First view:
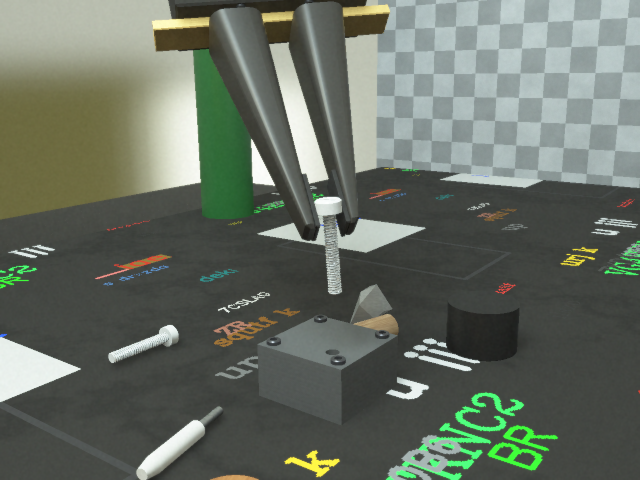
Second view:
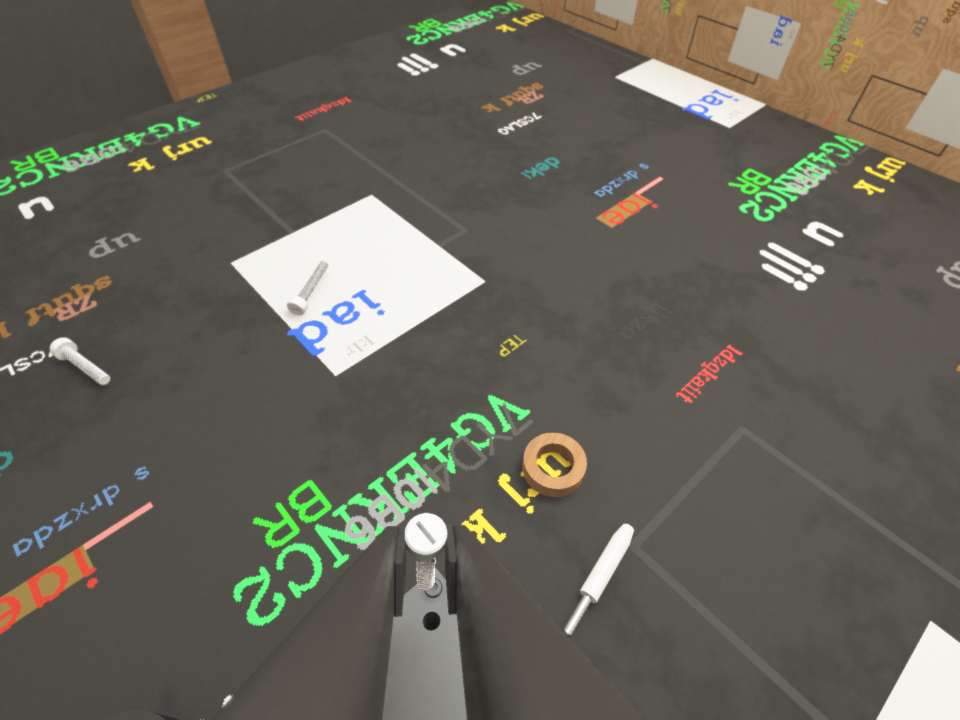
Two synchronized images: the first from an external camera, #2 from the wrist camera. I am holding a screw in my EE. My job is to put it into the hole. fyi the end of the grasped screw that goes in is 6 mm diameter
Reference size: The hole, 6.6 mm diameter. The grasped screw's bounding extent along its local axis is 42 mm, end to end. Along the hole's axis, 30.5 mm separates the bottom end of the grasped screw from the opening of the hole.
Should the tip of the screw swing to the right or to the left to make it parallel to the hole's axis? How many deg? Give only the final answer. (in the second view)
right, 4°
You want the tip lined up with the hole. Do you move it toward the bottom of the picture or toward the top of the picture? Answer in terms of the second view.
down
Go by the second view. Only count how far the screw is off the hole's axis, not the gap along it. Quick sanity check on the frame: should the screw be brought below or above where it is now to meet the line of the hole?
Below
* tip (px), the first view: (335, 292)
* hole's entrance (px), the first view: (332, 352)
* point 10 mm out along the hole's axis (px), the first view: (332, 331)
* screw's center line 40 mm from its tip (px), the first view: (328, 203)
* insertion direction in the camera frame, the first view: [0.01, 0.97, 0.24]
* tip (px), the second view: (425, 581)
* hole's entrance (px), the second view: (431, 621)
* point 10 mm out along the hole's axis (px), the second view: (429, 613)
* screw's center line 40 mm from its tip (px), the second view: (425, 535)
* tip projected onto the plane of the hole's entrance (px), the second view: (431, 606)
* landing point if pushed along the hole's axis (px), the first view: (335, 356)
